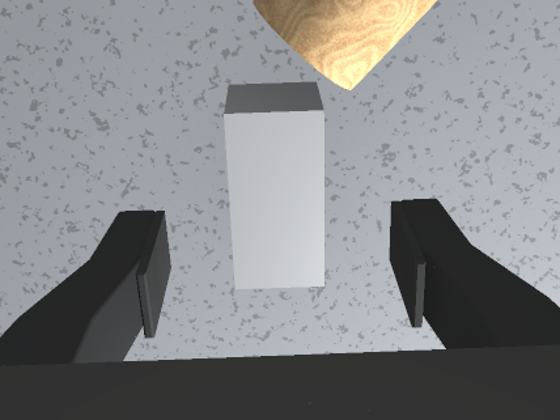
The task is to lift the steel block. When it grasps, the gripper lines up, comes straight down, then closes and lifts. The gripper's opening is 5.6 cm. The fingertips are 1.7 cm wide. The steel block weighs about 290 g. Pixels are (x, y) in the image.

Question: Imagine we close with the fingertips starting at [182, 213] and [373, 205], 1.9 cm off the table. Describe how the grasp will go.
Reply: It's held firmly, and lifts cleanly.
